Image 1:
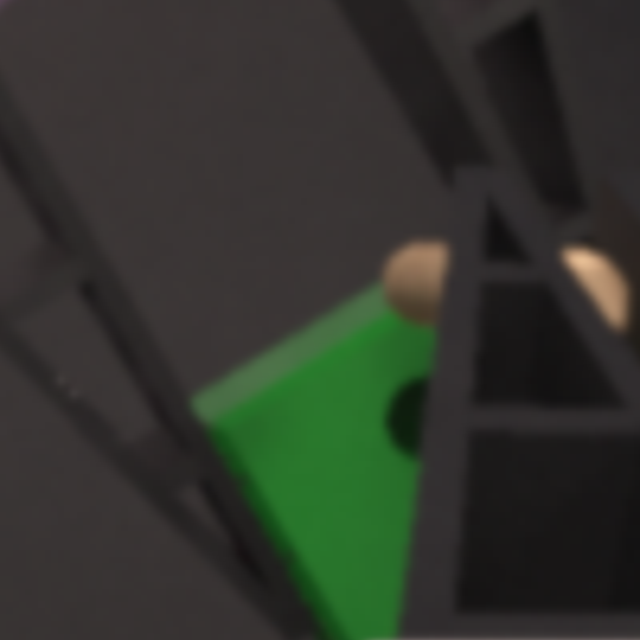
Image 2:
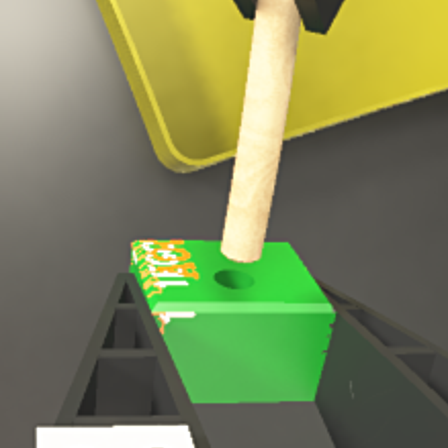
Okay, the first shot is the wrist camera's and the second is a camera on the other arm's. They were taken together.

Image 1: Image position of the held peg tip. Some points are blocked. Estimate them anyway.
(420, 285)
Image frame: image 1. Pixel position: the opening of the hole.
(427, 418)
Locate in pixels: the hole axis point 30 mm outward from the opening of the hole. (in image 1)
(517, 448)
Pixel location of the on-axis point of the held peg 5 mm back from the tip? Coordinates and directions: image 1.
(431, 286)
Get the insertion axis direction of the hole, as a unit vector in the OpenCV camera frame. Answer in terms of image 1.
[-0.05, -0.06, 1.00]
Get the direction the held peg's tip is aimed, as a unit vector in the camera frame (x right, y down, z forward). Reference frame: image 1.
[-0.01, -0.07, 1.00]
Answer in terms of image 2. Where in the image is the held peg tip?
(240, 255)
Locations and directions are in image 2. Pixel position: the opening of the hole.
(234, 279)
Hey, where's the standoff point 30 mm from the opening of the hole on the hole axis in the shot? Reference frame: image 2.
(254, 124)
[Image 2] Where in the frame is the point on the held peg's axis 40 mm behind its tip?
(278, 13)
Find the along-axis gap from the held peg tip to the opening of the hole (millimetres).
11.0 mm
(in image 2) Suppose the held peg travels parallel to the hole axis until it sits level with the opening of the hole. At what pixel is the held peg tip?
(231, 312)
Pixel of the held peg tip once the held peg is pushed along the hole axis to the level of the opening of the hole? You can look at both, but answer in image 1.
(391, 282)
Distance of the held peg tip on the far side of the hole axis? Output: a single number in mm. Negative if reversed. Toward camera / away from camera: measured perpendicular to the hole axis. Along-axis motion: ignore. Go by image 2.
-12.7
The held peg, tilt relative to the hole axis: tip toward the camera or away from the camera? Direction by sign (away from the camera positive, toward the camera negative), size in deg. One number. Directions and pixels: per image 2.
0
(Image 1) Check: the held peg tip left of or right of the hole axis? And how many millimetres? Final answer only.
left, 3.4 mm
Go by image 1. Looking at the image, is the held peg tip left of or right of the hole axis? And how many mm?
left, 3.4 mm
